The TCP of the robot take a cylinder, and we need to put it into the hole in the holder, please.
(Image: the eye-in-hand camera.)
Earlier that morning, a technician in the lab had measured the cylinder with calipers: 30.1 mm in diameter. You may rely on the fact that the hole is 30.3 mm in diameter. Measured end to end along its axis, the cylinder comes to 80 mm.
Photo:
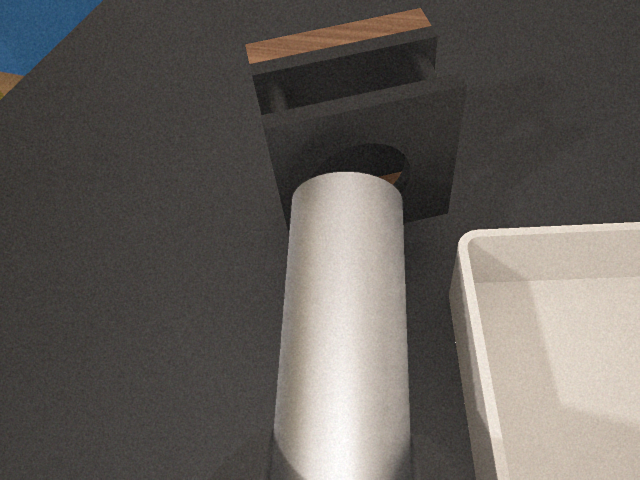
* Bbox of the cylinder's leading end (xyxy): [292, 172, 402, 230]
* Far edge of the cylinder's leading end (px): [357, 230]
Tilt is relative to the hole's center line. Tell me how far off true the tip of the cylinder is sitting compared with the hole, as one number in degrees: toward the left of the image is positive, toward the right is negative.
-16°
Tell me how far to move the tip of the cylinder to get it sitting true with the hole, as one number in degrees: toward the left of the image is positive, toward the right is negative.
16°
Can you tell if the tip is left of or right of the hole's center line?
Left
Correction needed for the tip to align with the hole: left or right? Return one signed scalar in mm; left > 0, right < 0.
-5.1
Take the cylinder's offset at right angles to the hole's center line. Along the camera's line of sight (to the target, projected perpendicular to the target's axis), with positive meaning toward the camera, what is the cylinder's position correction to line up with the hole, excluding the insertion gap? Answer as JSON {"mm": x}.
{"mm": -3.5}
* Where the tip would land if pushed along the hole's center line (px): [339, 181]
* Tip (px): [346, 203]
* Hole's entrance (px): [359, 183]
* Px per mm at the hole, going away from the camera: 2.3
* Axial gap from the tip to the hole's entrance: 8.6 mm
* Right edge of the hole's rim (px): [410, 166]
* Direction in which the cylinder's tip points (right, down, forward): [0.04, -0.88, 0.47]
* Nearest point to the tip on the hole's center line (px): [367, 205]
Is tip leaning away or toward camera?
toward
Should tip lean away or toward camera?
away
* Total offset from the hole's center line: 6.2 mm
